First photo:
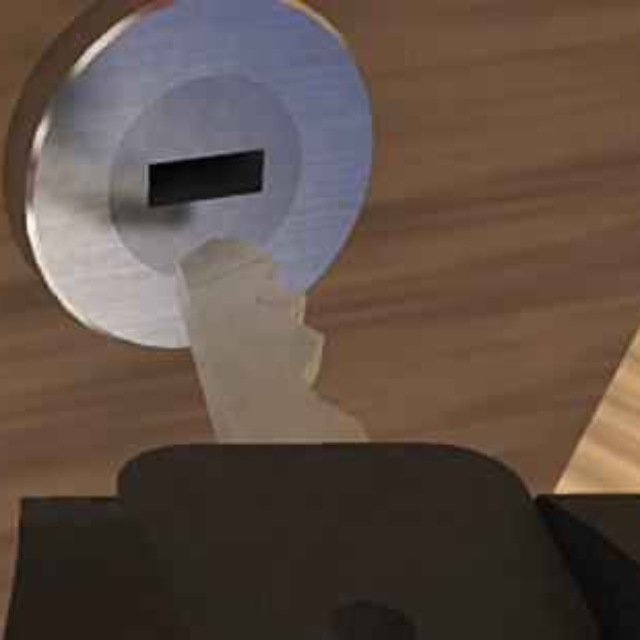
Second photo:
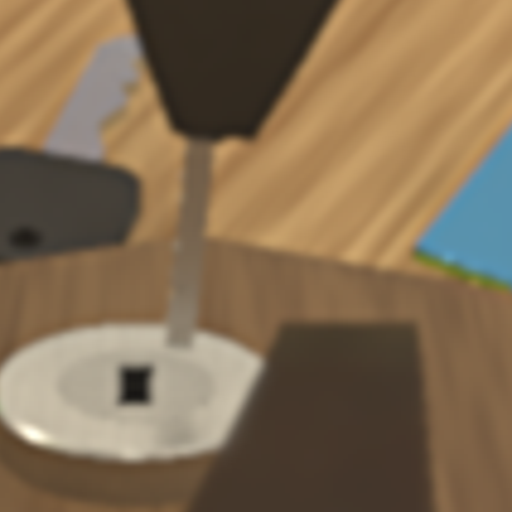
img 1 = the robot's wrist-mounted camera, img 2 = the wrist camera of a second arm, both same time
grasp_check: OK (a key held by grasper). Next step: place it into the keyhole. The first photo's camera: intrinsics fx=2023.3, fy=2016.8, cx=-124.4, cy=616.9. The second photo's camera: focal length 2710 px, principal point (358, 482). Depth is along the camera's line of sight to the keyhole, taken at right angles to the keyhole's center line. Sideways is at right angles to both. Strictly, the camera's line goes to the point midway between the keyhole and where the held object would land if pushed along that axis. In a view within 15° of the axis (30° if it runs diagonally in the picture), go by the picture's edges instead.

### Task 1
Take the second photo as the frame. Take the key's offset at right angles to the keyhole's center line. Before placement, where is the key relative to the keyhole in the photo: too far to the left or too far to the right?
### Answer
It's too far to the right.
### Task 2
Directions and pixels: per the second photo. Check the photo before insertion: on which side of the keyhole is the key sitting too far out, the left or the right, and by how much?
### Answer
The right, 3.6 mm
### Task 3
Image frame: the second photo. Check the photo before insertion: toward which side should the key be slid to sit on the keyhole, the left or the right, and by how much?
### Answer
The left, 3.6 mm
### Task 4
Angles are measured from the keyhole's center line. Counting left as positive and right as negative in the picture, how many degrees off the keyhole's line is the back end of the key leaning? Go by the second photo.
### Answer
-4.2°
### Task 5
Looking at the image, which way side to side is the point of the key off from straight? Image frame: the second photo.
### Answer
Left
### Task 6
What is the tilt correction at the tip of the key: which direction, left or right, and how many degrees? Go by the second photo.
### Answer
Right, 4.2°
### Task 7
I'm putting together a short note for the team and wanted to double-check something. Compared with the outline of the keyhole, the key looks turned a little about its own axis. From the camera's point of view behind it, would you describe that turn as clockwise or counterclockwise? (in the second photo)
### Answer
Clockwise
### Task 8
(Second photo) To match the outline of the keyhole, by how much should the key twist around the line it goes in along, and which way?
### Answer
Anticlockwise, 1.8°.
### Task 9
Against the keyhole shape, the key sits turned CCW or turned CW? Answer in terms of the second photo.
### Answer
CW
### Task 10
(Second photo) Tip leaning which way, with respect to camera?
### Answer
Away from the camera.
